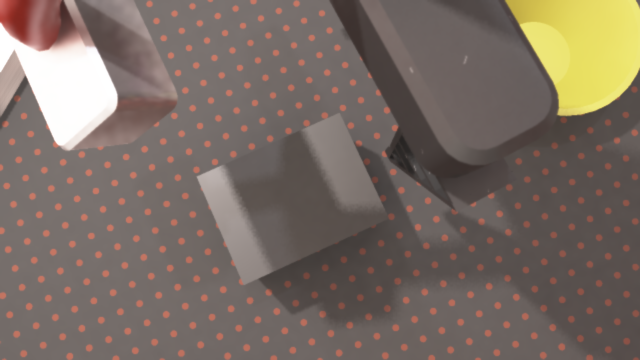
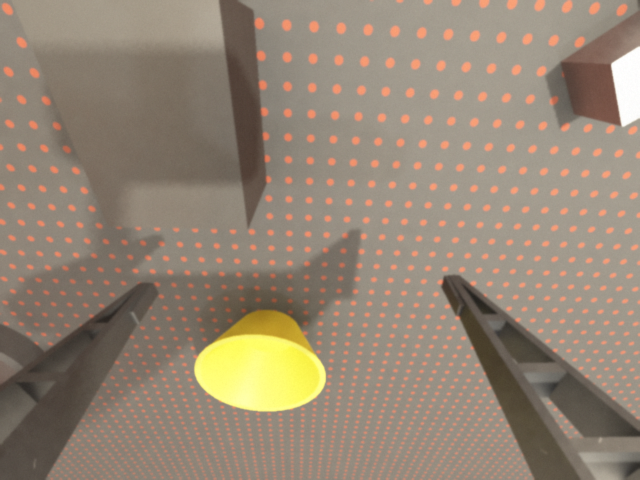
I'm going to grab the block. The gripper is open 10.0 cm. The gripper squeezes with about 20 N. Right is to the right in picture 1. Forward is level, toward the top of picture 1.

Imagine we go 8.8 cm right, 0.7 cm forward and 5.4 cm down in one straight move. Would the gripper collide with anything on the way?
No
